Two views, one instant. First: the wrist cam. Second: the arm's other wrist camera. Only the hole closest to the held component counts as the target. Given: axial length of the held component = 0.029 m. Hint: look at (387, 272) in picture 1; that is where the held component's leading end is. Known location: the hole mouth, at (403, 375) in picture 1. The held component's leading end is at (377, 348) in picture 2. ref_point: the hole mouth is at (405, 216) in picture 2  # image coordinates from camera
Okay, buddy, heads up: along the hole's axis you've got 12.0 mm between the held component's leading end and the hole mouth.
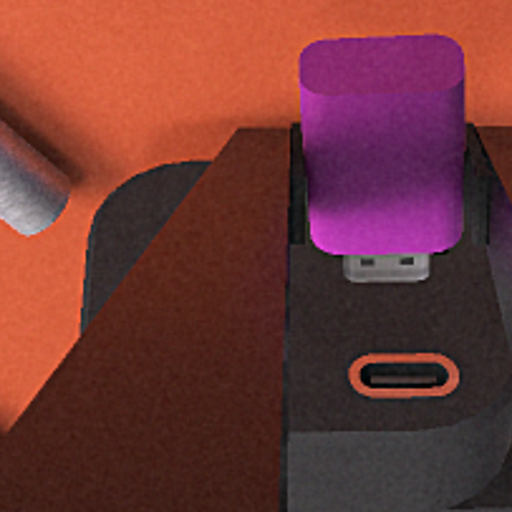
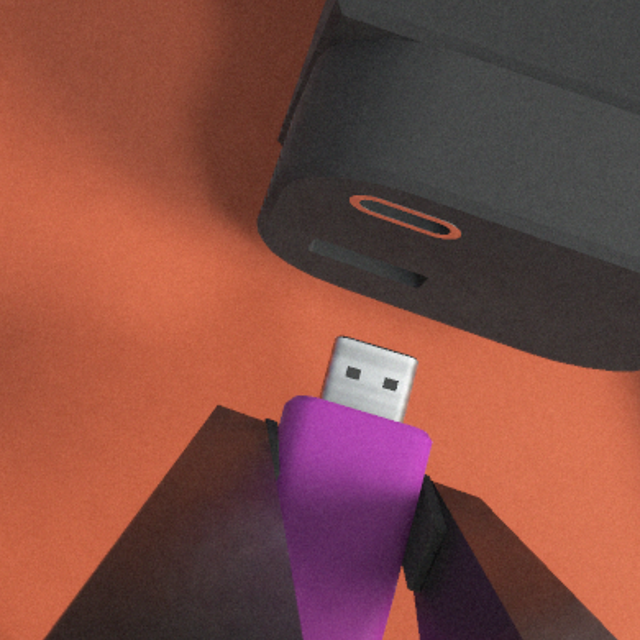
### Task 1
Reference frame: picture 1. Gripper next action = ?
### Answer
Tilt the held component's back end 3° right and 2° away from the camera, pivoting on its tip. Move the held component 2 mm right and 3 mm towards the camera. Then slide it straight in.
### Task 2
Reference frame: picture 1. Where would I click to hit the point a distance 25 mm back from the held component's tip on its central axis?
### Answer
(381, 94)
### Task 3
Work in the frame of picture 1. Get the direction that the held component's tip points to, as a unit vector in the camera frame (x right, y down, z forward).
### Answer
[0.12, 0.70, 0.70]
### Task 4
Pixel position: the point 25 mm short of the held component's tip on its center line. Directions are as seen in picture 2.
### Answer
(310, 603)
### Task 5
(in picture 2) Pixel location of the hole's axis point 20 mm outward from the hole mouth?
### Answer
(339, 415)
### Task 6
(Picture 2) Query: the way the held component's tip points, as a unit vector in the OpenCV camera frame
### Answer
[0.28, -0.94, 0.20]
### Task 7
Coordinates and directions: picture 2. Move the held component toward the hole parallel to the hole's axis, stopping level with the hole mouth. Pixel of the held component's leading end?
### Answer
(414, 233)
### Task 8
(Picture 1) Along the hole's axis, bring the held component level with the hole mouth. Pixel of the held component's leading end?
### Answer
(382, 347)
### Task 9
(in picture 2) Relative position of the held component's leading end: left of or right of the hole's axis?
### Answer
right
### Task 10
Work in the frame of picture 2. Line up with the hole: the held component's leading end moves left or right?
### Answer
left
